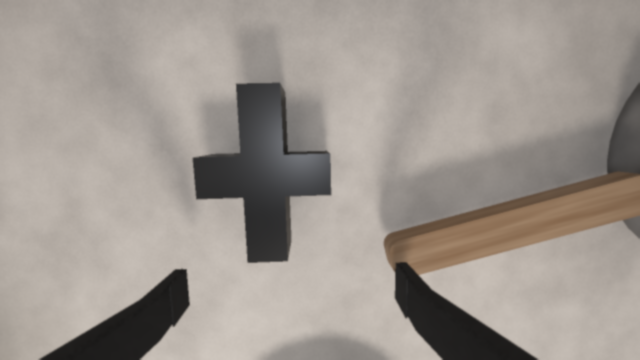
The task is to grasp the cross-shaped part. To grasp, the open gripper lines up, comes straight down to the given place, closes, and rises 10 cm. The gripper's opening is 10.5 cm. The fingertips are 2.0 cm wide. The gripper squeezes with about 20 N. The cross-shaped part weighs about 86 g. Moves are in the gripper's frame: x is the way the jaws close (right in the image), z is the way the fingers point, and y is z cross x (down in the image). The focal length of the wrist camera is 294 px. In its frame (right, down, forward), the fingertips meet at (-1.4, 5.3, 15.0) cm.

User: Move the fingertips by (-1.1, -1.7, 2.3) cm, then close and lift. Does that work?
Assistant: Yes

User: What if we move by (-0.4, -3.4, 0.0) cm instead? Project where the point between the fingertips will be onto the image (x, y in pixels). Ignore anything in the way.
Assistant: (283, 219)

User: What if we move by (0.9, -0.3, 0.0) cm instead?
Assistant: (310, 277)

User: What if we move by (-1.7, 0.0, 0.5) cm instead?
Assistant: (260, 280)
